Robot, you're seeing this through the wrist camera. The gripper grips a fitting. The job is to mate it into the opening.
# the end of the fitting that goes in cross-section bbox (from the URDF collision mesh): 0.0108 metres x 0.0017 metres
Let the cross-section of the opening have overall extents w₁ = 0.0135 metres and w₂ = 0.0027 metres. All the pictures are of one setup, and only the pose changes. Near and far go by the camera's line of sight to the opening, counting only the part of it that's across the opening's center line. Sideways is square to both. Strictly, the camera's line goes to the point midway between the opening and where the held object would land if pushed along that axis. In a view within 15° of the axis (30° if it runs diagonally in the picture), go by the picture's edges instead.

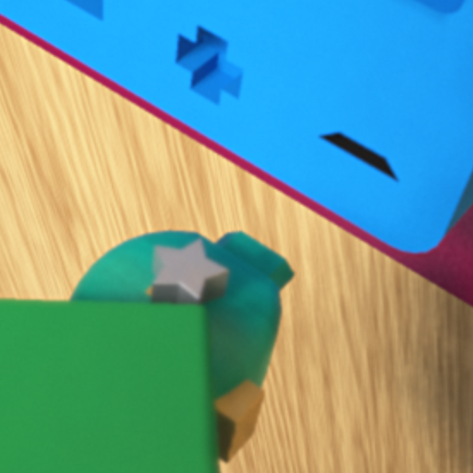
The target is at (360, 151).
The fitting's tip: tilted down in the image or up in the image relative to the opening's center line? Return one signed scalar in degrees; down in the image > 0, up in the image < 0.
0

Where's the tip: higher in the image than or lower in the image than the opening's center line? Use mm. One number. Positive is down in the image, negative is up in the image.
0

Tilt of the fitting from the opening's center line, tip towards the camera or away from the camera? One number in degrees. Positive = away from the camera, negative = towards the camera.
0

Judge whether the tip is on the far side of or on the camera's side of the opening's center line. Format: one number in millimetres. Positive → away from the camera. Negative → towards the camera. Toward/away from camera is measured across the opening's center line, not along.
0

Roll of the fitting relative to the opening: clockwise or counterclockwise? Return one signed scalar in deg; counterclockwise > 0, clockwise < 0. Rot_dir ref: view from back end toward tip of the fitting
0

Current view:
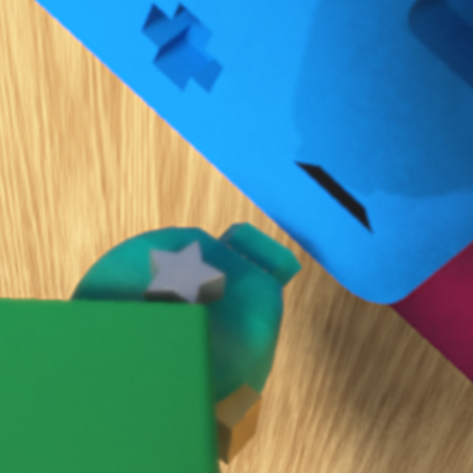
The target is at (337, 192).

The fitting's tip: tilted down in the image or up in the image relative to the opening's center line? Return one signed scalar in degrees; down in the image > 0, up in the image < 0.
0

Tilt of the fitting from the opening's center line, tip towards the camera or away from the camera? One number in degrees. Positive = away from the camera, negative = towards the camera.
-5

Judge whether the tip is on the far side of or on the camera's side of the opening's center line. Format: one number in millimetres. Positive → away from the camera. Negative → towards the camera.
+6

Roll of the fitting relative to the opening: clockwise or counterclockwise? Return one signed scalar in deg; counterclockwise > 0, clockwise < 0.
+18

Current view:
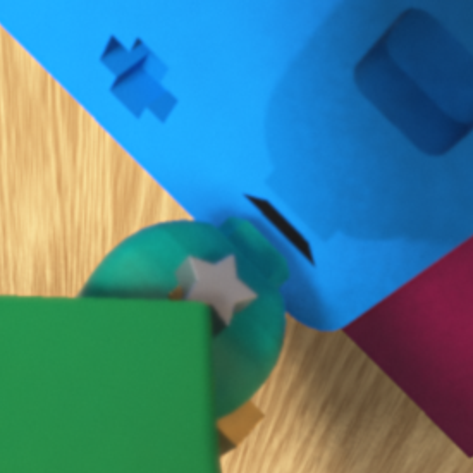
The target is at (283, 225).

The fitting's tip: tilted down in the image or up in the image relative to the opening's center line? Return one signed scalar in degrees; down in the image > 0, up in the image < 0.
0

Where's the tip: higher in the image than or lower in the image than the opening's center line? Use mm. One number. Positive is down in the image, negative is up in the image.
0

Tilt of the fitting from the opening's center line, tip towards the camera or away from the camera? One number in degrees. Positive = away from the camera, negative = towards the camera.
0

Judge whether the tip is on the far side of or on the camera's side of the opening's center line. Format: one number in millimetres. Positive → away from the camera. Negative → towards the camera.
0

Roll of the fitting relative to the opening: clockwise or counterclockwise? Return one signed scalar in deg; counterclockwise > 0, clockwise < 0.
0

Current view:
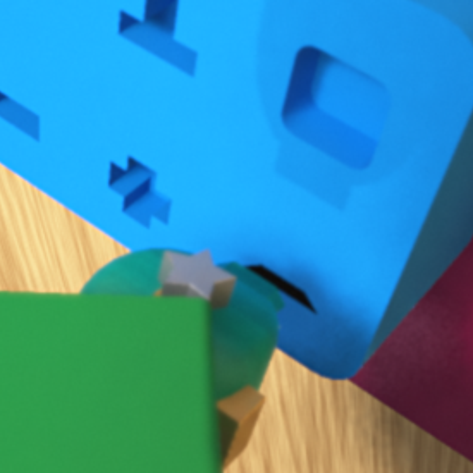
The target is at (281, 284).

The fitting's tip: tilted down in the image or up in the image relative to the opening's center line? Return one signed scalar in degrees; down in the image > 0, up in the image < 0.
+3

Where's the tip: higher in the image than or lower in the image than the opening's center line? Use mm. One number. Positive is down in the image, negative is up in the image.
-3

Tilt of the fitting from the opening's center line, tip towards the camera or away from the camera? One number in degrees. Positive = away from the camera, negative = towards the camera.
+7

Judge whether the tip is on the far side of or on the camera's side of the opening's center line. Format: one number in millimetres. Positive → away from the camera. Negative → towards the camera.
-8

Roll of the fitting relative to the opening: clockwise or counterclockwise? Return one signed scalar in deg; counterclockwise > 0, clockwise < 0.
0

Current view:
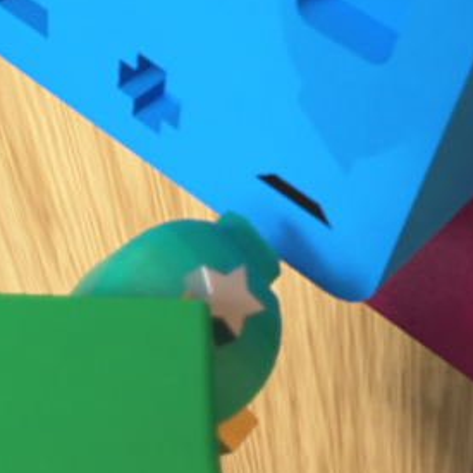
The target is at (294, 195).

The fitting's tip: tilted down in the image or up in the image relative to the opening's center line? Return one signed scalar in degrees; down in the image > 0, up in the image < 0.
-5

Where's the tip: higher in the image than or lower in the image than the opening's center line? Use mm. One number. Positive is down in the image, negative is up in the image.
+1

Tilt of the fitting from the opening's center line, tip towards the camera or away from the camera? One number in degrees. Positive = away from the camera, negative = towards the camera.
+2

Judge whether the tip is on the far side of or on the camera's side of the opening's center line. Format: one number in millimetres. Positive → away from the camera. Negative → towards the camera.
-2

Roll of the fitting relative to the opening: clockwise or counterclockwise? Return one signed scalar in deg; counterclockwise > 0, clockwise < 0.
-30

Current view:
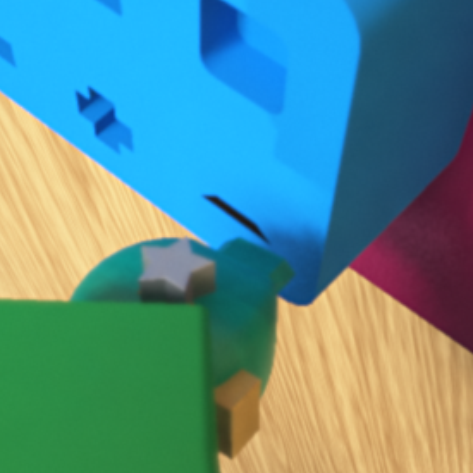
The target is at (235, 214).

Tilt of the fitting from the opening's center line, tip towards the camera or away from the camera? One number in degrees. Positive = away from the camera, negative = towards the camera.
+10

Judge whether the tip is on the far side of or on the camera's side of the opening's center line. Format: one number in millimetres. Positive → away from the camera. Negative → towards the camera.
-14

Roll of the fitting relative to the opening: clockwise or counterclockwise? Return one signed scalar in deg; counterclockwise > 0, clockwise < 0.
+9
